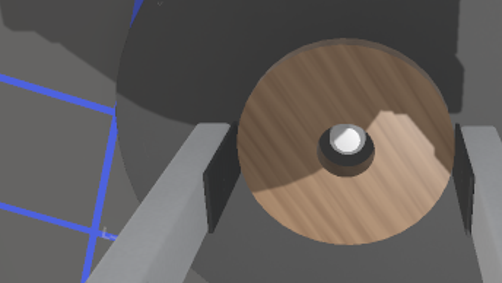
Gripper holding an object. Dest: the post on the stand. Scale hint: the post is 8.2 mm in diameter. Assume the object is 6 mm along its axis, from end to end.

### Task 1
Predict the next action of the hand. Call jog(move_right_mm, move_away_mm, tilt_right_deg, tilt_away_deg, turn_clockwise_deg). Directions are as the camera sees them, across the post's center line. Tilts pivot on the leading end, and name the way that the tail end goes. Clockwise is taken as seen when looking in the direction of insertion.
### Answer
jog(0.0, 0.0, 0, 0, 0)

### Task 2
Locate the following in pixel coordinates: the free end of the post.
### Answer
[347, 140]

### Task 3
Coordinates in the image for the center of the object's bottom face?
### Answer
[347, 140]

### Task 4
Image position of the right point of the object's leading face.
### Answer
[450, 154]

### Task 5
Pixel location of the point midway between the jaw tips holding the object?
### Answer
[346, 148]

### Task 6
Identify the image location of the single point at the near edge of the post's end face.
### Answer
[348, 128]

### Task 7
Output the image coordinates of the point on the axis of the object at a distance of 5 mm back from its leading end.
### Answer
[345, 149]

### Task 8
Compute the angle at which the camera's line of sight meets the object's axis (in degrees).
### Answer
23 degrees

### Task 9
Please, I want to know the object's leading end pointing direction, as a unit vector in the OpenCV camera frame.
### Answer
[0.02, -0.39, 0.92]

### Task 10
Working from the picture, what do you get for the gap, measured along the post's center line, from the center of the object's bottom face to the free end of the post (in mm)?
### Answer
0.5 mm

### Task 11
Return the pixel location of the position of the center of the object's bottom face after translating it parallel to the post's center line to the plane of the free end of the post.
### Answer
[347, 140]

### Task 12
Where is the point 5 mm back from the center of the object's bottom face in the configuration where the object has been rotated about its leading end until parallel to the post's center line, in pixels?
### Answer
[345, 149]
